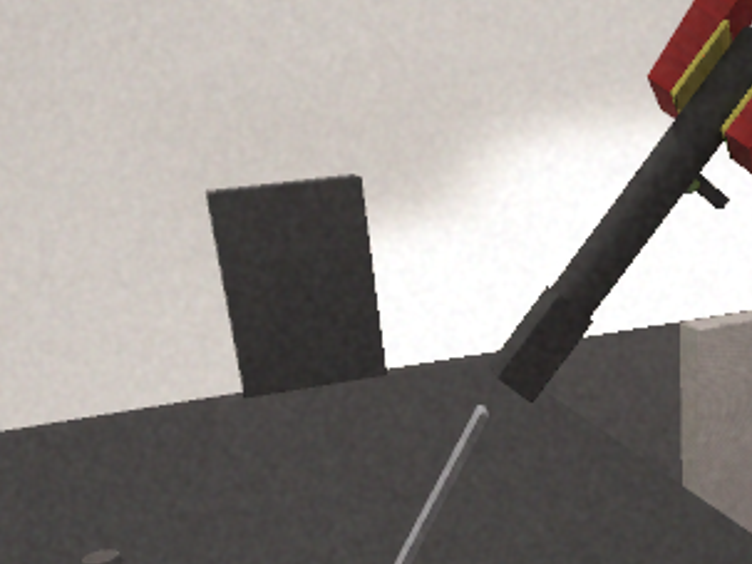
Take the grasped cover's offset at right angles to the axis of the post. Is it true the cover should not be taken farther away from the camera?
No
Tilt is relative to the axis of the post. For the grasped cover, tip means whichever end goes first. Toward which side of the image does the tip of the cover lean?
Left
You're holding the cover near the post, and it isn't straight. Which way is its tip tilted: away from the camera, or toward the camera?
toward
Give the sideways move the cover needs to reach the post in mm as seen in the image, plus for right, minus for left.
-2.7 mm
